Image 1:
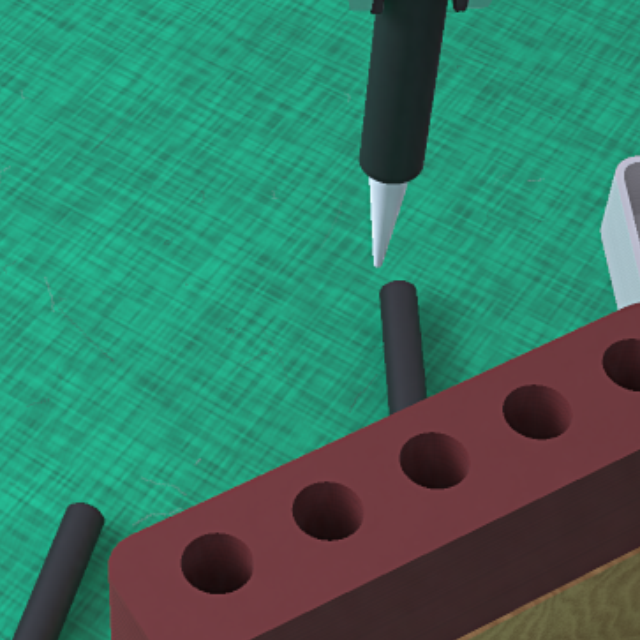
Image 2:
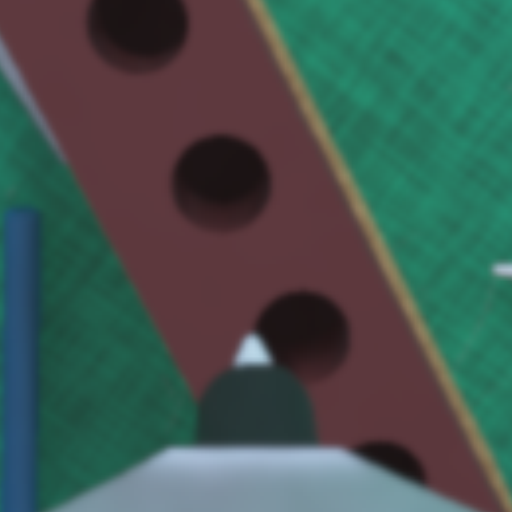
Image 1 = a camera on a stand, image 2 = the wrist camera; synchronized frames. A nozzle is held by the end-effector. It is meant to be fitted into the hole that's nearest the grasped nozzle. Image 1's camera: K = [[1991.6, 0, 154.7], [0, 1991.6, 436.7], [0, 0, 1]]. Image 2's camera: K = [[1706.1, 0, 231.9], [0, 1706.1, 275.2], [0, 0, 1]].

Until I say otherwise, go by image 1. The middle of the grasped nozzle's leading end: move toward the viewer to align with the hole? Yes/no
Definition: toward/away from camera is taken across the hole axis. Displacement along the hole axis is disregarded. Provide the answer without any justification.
Yes

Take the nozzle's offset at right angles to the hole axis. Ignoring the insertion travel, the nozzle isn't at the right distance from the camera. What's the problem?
It's too far from the camera.

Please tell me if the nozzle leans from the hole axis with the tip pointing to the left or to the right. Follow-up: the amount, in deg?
0°
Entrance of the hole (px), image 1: (328, 510)
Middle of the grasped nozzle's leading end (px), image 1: (377, 264)
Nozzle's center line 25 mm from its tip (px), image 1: (390, 169)
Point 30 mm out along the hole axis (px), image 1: (338, 427)
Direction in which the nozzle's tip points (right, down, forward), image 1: [0.00, 0.60, 0.80]
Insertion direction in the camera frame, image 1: [0.00, 0.60, 0.80]
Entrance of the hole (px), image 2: (221, 184)
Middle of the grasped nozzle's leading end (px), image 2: (251, 343)
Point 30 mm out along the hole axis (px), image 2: (220, 222)
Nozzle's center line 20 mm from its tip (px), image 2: (254, 396)
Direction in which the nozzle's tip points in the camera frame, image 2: [0.00, -0.23, 0.97]
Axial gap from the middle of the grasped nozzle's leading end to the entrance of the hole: 75.2 mm
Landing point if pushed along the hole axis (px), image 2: (245, 213)
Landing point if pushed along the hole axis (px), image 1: (347, 496)
